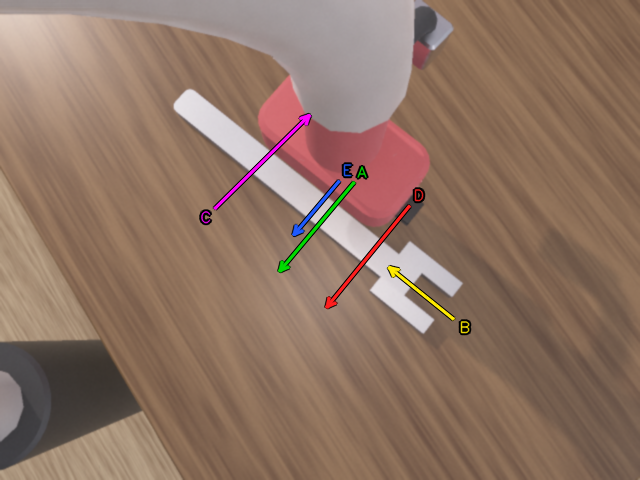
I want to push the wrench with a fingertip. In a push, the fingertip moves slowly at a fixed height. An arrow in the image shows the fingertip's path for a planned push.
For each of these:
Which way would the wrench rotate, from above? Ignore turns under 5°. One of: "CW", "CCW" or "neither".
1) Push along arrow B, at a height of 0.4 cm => neither
